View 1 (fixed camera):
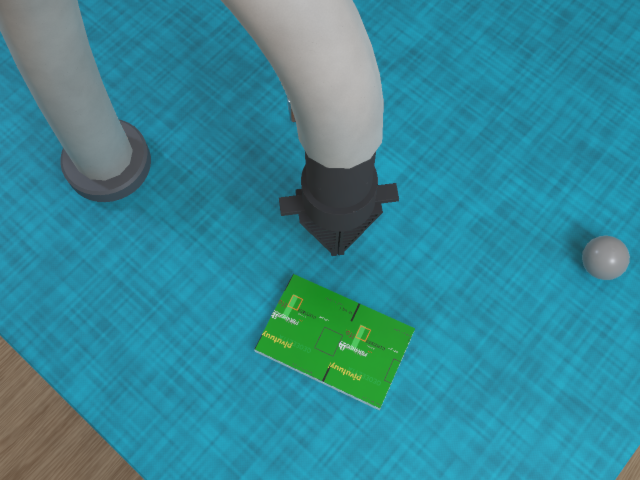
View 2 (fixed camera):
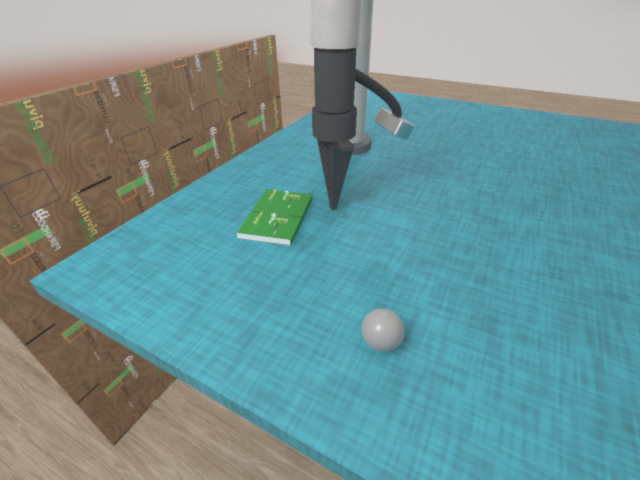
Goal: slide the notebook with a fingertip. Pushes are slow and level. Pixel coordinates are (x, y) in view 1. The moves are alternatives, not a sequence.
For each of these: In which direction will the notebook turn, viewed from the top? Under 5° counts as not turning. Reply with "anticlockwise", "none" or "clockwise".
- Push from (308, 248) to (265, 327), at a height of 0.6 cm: anticlockwise
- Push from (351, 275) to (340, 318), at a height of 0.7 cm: none
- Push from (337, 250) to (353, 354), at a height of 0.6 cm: clockwise
